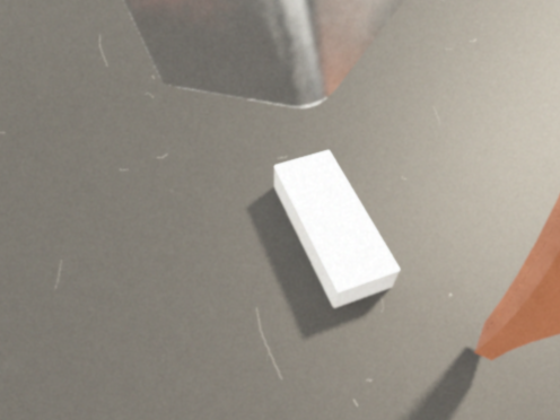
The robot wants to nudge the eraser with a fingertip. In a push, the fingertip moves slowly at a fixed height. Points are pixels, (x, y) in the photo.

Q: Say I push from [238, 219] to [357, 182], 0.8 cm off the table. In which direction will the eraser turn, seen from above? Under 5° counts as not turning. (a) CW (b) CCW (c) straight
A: a
